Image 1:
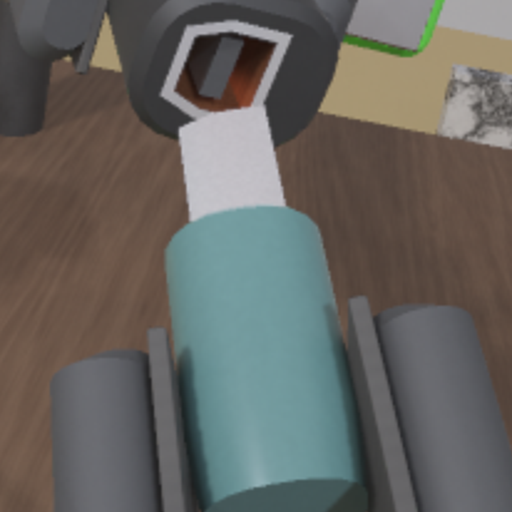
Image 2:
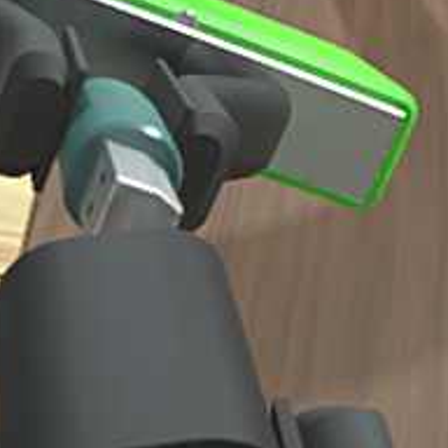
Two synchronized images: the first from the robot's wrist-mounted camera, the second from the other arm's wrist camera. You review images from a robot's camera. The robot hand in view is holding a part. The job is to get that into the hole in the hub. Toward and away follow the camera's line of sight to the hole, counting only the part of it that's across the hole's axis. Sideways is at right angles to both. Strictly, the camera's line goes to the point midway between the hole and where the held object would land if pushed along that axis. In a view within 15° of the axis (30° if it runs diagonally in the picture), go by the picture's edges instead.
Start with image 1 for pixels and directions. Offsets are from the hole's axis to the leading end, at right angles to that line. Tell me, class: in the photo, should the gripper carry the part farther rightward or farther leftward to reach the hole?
It should carry it farther rightward.
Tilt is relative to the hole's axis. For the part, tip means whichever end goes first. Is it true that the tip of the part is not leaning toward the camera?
No
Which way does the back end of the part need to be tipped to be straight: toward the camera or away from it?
The back end needs to be tipped toward the camera.
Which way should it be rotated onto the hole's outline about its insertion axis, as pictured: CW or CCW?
CW
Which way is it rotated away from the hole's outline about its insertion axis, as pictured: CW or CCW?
CCW
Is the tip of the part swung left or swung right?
It's swung right.
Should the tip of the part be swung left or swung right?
It should be swung left.
